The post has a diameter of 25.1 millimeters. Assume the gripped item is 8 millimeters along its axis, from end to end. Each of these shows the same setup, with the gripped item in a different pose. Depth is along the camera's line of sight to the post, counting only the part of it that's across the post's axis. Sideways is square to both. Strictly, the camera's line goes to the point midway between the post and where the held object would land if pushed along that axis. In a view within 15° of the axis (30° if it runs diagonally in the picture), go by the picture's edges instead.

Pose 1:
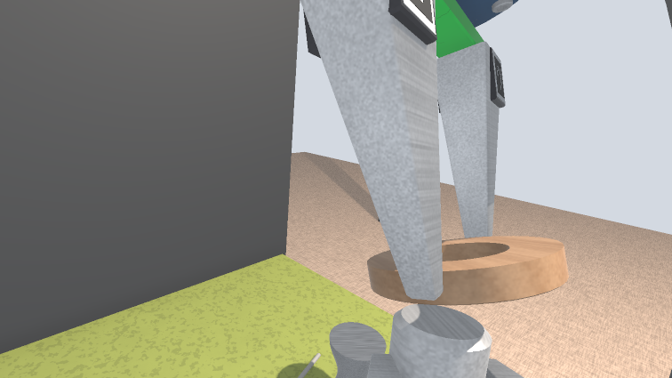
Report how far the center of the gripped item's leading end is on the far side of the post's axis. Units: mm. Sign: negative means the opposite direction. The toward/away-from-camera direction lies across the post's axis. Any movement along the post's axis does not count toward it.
3.8

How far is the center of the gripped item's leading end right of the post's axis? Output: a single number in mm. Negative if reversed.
2.8

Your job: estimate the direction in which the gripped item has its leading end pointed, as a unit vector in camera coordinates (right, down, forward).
[0.17, 0.99, 0.02]

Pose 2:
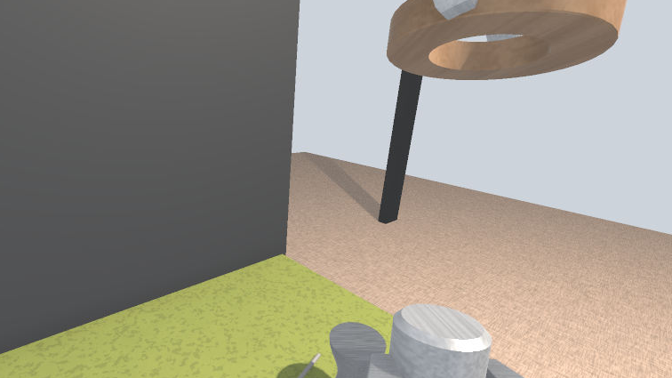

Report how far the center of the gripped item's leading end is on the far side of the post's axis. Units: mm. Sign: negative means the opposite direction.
2.6

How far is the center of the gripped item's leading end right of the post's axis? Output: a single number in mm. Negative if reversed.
1.6

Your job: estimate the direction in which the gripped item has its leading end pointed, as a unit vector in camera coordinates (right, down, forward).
[-0.09, 0.98, 0.16]

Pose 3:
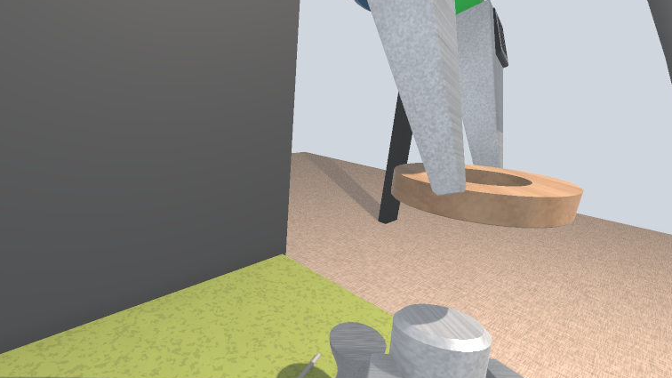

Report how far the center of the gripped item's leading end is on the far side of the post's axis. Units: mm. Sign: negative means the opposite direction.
17.0

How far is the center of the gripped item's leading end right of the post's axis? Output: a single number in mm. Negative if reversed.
3.8

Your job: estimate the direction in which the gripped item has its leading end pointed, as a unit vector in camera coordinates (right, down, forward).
[-0.04, 0.95, 0.32]

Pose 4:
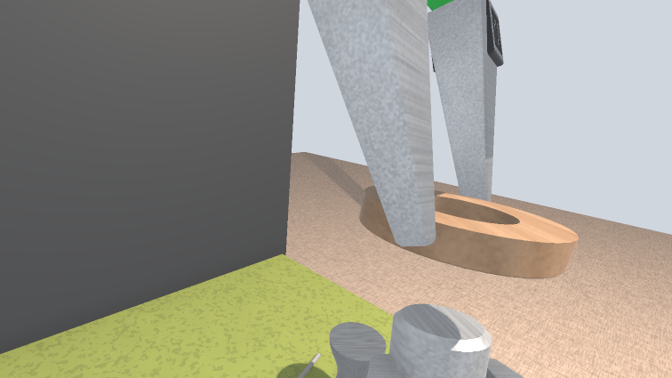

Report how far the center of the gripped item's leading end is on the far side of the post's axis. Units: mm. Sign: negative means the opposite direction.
-2.9

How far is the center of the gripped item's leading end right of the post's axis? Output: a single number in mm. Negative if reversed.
-0.4

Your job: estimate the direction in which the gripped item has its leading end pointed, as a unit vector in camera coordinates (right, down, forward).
[-0.14, 0.95, 0.28]

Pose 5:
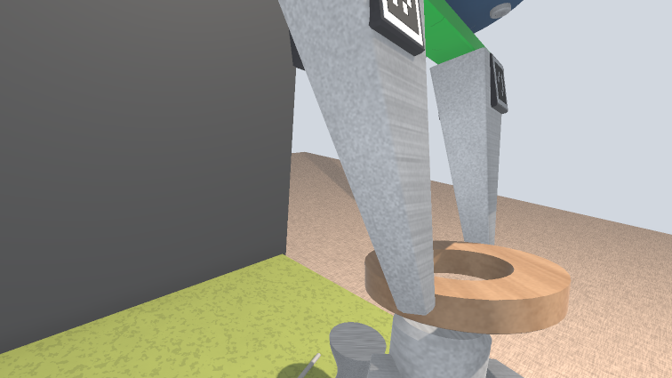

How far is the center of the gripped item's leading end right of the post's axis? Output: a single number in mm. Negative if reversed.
2.2

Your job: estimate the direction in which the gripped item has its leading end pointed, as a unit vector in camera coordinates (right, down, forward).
[0.05, 0.98, 0.18]

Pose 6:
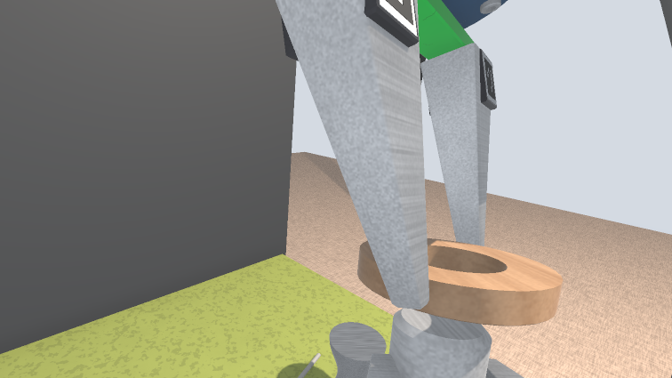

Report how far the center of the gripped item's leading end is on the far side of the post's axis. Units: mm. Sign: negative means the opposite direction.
0.0

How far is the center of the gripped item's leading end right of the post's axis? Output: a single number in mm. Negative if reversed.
0.0

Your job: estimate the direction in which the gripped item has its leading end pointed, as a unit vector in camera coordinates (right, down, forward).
[-0.05, 0.98, 0.17]

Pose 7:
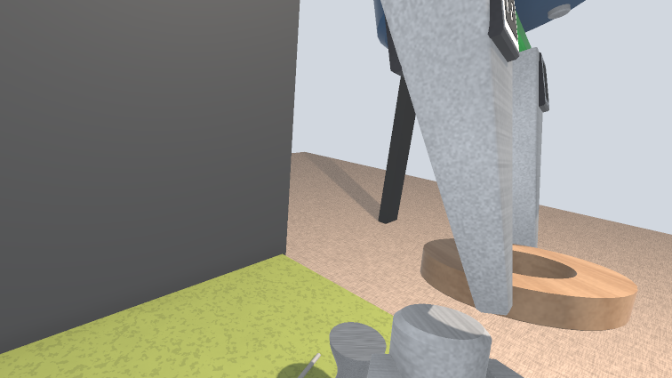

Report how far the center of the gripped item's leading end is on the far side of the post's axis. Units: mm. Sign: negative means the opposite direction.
12.3

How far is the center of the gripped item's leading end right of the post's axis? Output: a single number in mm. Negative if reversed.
15.2

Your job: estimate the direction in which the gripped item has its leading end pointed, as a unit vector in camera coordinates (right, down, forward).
[-0.06, 0.98, 0.20]

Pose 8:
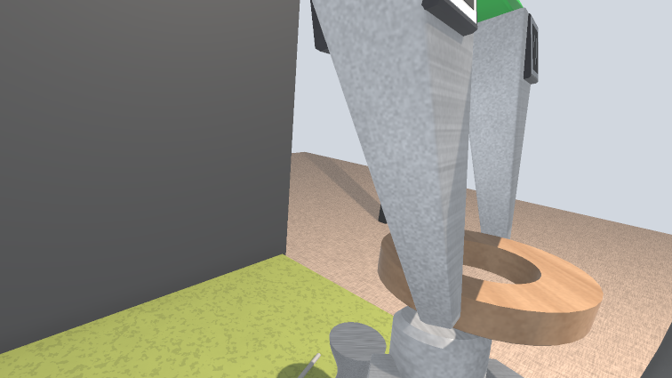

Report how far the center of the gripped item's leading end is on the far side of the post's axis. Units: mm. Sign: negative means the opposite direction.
-1.6

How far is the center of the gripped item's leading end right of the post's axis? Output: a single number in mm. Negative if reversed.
5.9

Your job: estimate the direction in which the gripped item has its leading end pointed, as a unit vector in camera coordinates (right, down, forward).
[-0.06, 0.95, 0.31]
